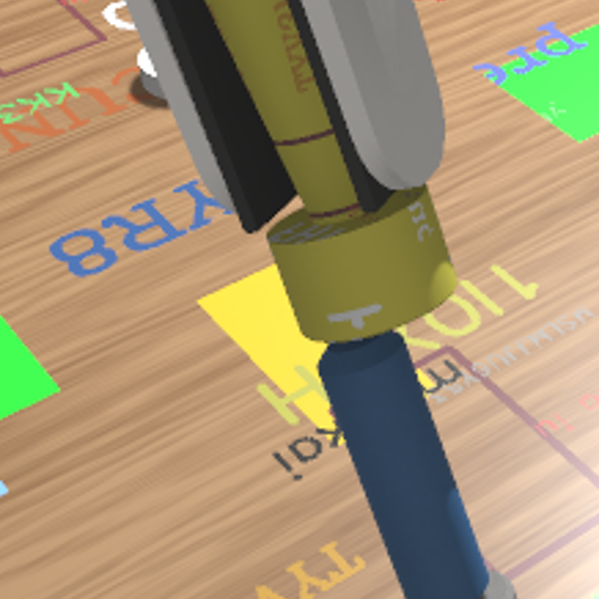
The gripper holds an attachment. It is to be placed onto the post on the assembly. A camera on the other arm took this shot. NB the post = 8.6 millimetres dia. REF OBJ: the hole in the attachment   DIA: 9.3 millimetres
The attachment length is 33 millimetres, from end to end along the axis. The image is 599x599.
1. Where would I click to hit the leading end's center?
[380, 307]

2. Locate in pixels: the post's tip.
[354, 338]

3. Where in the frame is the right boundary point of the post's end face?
[382, 328]

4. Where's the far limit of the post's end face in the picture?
[351, 328]

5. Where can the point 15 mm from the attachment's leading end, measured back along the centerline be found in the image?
[327, 154]

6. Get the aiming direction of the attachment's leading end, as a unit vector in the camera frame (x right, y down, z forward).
[0.27, 0.91, 0.32]

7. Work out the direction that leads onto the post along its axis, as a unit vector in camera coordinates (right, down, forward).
[0.27, 0.89, 0.37]

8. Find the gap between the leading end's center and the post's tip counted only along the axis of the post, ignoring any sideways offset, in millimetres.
2.8

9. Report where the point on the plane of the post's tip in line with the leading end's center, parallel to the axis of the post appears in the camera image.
[389, 334]

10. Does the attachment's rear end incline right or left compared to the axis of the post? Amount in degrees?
1° right

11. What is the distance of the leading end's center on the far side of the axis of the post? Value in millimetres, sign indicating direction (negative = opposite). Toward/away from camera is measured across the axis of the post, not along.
-2.1

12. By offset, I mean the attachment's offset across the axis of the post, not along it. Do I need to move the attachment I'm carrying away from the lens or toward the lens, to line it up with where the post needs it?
I need to move it away from the lens.

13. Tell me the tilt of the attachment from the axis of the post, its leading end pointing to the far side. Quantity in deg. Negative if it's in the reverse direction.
-3

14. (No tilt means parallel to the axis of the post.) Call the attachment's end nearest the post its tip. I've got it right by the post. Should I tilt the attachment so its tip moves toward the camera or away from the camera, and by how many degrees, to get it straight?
Tip away from the camera, 3°

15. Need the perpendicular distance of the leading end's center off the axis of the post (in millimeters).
3.8
